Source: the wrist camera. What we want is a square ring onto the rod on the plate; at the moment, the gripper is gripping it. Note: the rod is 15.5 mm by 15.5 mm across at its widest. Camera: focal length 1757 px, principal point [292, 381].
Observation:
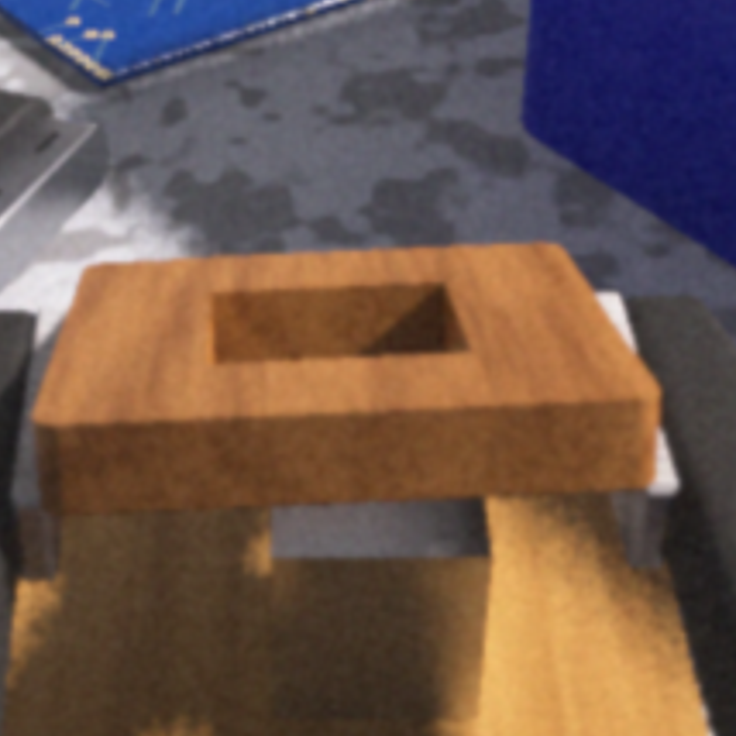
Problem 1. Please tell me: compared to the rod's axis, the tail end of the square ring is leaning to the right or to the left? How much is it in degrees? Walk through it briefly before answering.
Leading end at [335, 402]
10 mm back along its center line: [331, 265]
If it were straight, that would be at [337, 285]
The difference has a component of 7.3 px to the left
At about 14.71 px/mm, that's 7.3 / 14.71 = 0.5 mm
Its tail end leans asin(0.5 / 10) = 3° that way, so its leading end points to the right
Final answer: left, 3°

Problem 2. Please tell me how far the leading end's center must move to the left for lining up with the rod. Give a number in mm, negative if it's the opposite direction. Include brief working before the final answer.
Leading end at [335, 402], rod at [378, 484]
Gap along the axis ≈ 7.6 mm
Pushed straight on, it lands at [334, 483]
Its miss has a component of 43.8 px to the left
Scale that way ≈ 13.66 px/mm
Offset = 43.8 / 13.66 = 3.2 mm
Final answer: -3.2

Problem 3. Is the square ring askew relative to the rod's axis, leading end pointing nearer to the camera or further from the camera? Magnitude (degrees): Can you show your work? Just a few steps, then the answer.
If it were straight, the square ring would be seen about 52° from end-on
It's seen about 71° from end-on
Its tail end leans 71 - 52 = 19° further from the camera, so its leading end points nearer to the camera
Final answer: nearer, 19°

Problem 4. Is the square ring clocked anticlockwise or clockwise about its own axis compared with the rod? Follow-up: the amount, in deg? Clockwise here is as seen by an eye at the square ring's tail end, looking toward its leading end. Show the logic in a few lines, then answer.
Across its leading end, its midline runs from [67, 413] to [602, 390]
Matched to the rod, that would run from [68, 410] to [604, 393]
So it's rolled about 2° anticlockwise
Final answer: anticlockwise, 2°

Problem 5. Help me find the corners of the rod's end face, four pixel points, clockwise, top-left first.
[273, 417], [475, 417], [493, 557], [270, 557]

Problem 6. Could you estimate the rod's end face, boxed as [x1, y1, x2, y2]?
[270, 417, 493, 557]

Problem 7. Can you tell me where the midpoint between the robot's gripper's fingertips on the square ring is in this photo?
[328, 337]

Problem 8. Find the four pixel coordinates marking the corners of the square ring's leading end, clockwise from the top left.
[90, 334], [558, 314], [663, 491], [36, 519]

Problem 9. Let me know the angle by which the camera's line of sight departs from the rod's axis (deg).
49°

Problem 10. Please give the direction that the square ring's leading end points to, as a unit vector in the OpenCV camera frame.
[0.04, 0.95, 0.32]
